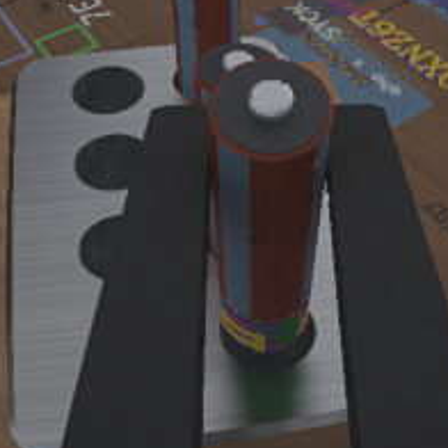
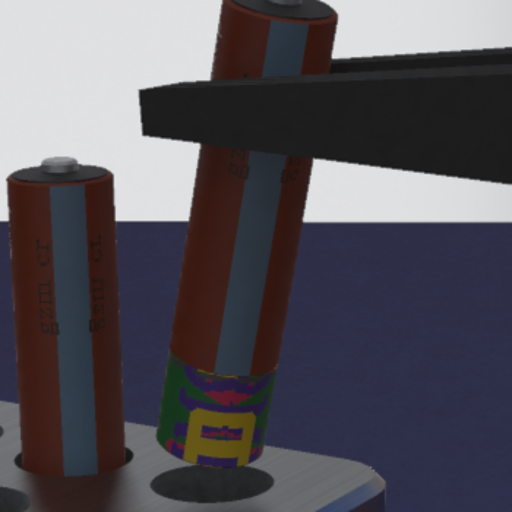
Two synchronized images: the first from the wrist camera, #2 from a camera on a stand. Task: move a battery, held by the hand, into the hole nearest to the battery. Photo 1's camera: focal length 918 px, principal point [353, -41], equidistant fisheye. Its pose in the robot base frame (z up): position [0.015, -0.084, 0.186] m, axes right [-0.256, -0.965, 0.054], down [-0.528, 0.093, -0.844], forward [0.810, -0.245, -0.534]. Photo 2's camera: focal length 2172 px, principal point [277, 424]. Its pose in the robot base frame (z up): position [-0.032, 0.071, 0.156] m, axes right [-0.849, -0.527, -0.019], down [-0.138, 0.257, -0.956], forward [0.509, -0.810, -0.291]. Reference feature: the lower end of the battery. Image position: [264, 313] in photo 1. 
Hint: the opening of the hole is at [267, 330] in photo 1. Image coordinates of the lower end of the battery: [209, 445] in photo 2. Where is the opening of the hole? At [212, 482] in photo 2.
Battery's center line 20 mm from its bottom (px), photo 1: [266, 239]
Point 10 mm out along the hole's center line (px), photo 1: [266, 282]
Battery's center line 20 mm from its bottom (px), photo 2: [240, 254]
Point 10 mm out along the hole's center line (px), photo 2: [209, 384]
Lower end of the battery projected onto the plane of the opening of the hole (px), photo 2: [210, 483]
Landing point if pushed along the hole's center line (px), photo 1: [265, 330]

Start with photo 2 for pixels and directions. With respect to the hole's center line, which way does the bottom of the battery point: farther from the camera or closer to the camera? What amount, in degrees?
8° farther

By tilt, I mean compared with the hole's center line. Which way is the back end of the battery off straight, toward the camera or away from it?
Toward the camera, by 8°.

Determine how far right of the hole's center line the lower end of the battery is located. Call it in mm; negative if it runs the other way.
0

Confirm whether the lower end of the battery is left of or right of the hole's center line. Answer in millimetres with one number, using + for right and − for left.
0

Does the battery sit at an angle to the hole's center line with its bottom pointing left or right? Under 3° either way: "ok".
Left
